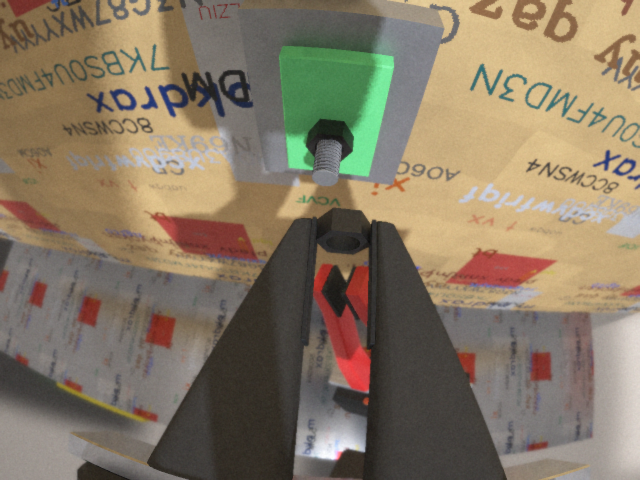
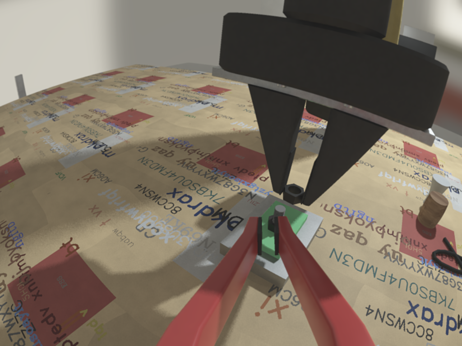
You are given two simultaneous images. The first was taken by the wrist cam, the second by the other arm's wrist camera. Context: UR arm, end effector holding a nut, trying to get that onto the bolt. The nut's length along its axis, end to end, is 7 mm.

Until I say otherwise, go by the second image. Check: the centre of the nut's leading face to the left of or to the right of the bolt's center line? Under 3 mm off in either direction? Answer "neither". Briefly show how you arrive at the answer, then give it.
Leading end at [292, 198], bolt at [280, 208]
Gap along the axis ≈ 12.9 mm
Pushed straight on, it lands at [288, 212]
Its miss has a component of 9.0 px right
Scale that way ≈ 1.43 px/mm
Offset = 9.0 / 1.43 = 6.3 mm
=> Right
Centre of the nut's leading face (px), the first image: [344, 220]
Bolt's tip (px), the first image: [324, 178]
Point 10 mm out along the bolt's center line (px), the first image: [320, 208]
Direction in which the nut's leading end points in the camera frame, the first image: [0.07, -0.89, 0.46]
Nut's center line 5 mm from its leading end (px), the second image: [294, 192]
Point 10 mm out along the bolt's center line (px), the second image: [282, 197]
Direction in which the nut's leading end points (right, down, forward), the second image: [-0.10, 0.83, 0.55]
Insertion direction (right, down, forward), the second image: [-0.04, 0.83, 0.55]
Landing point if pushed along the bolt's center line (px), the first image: [347, 182]
